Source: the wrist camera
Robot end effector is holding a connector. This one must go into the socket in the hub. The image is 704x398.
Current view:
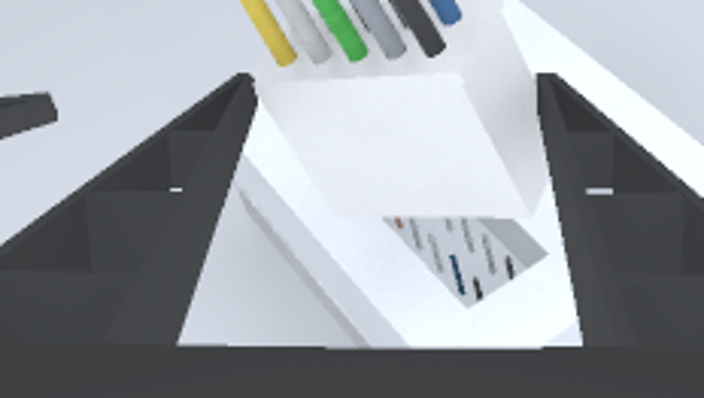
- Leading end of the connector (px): (448, 181)
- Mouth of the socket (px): (444, 216)
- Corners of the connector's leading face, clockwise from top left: (374, 147), (565, 143), (533, 219), (336, 217)
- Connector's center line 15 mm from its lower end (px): (406, 107)
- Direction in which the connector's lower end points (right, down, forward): [0.40, 0.73, 0.56]
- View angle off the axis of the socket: 41°
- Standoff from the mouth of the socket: 11.9 mm
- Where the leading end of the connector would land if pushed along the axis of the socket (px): (461, 232)

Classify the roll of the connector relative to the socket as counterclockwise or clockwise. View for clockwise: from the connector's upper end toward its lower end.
Counterclockwise

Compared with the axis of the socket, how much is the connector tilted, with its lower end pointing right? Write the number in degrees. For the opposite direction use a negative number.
12

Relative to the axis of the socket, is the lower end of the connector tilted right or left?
Right

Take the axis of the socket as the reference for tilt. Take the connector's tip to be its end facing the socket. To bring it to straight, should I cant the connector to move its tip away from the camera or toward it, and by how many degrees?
Tip away from the camera, 8°

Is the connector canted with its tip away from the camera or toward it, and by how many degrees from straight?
Tip toward the camera, 8°

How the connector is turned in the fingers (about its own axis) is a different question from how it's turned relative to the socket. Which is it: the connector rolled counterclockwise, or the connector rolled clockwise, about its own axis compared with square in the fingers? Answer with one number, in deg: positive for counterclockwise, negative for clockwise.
-23

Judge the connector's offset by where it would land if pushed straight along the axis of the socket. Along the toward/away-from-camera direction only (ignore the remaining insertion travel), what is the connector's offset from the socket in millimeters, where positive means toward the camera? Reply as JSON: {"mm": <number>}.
{"mm": 4.0}

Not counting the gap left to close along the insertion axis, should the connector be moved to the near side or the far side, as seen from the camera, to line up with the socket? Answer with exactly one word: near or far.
far
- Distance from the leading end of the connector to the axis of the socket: 4.4 mm
